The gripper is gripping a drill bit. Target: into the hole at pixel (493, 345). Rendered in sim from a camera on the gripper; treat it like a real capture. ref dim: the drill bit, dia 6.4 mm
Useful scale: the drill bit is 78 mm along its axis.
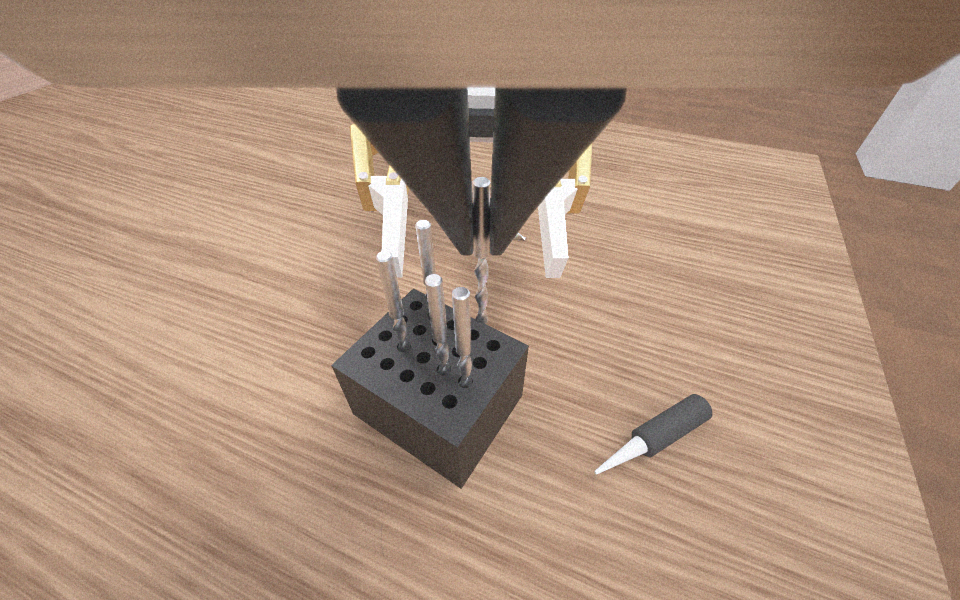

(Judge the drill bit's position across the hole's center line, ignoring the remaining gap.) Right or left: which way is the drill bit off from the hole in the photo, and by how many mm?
Left, 6 mm
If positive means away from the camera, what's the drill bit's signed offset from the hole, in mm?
+9 mm
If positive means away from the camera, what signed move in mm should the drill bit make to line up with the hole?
-9 mm
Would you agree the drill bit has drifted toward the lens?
No
